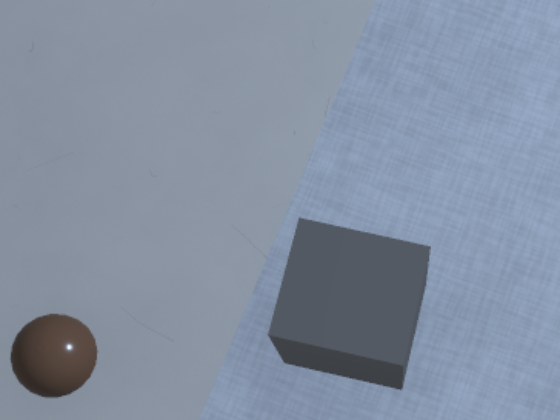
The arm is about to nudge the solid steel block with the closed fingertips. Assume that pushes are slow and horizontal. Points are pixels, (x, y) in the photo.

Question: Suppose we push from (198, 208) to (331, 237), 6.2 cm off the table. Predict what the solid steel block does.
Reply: It slides, and turns clockwise by about 25° (seen from above).
